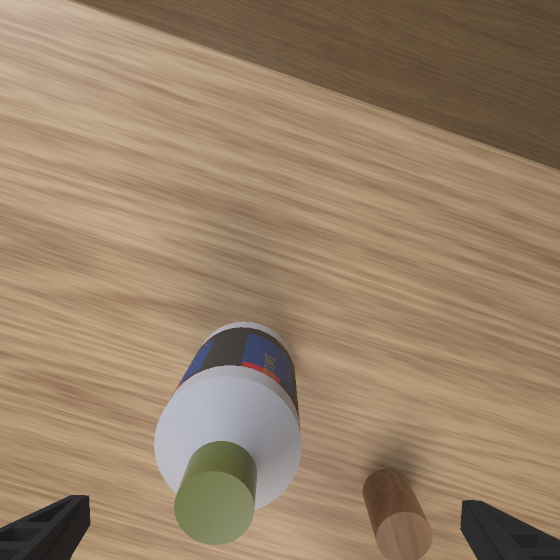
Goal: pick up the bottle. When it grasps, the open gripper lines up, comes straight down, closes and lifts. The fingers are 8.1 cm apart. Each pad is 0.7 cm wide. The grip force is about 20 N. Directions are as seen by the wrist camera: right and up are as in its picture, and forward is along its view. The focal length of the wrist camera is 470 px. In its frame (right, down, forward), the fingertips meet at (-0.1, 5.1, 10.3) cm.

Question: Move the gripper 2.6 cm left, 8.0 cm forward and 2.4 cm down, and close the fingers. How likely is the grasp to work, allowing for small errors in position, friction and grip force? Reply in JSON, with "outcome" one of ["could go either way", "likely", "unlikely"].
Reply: {"outcome": "likely"}
